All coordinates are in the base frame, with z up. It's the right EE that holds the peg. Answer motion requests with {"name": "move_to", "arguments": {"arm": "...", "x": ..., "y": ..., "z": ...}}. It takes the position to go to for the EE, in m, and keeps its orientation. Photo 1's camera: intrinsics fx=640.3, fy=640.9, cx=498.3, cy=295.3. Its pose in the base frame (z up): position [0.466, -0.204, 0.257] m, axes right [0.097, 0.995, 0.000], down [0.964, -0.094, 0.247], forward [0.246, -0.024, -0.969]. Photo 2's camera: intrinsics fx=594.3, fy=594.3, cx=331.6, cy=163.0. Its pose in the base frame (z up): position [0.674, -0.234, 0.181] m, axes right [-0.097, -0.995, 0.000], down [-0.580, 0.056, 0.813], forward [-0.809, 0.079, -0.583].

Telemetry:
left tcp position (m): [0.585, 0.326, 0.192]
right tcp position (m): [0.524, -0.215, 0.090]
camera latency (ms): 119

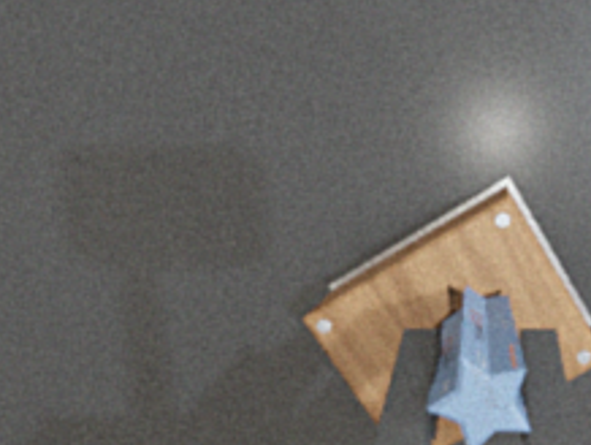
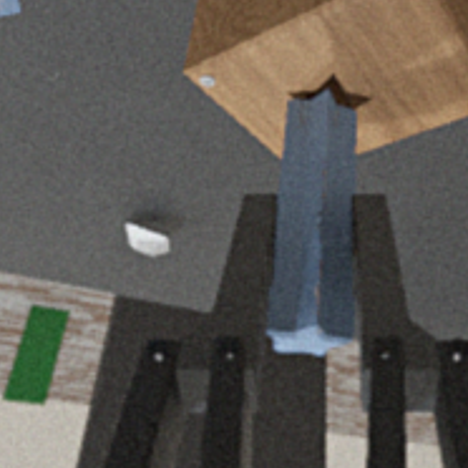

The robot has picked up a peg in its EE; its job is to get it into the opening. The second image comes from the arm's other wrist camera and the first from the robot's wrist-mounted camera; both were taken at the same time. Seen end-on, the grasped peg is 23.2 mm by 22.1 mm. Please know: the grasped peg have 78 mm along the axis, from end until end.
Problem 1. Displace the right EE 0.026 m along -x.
{"name": "move_to", "arguments": {"arm": "right", "x": 0.498, "y": -0.215, "z": 0.090}}
